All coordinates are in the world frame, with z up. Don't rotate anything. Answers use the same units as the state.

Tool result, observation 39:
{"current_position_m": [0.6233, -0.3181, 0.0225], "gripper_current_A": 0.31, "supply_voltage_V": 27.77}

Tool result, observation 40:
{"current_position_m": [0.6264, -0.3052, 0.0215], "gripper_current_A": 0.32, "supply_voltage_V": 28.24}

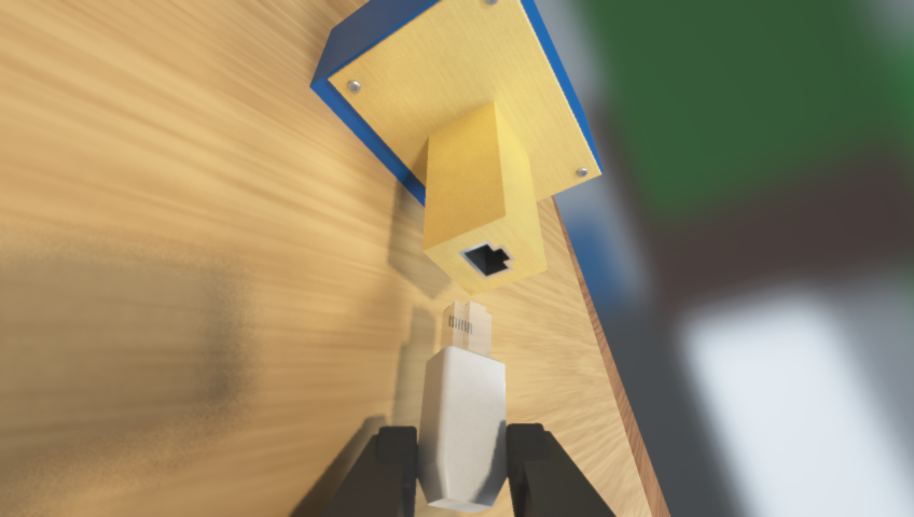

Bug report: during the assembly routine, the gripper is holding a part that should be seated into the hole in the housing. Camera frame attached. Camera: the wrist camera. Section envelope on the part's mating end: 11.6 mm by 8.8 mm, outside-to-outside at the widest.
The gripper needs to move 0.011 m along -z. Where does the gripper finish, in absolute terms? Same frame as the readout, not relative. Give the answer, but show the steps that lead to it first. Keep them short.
Now at [0.6264, -0.3052, 0.0215]
Move by [0.0000, 0.0000, -0.0110]
x: 0.6264 + 0.0000 = 0.6264
y: -0.3052 + 0.0000 = -0.3052
z: 0.0215 - 0.0110 = 0.0105
Final answer: [0.6264, -0.3052, 0.0105]

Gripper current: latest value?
0.32 A

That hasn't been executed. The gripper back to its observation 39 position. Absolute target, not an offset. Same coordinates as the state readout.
[0.6233, -0.3181, 0.0225]
